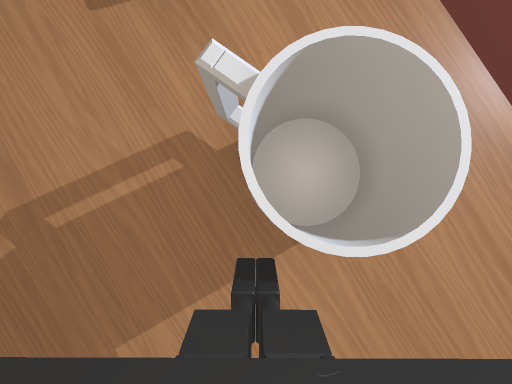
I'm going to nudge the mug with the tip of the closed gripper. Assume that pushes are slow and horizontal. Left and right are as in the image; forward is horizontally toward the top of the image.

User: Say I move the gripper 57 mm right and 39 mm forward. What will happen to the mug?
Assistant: It slides, and turns counterclockwise by about 45° (seen from above).

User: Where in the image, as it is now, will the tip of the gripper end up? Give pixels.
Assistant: [374, 195]

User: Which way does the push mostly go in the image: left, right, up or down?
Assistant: right

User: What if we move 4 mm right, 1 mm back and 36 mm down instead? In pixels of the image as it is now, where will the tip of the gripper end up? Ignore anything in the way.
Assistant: [261, 264]

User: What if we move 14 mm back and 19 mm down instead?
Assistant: [255, 296]

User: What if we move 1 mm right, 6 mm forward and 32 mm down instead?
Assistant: [257, 254]

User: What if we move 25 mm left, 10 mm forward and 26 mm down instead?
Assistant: [210, 249]

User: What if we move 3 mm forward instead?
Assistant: [255, 271]

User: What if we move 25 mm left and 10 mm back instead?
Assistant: [202, 299]
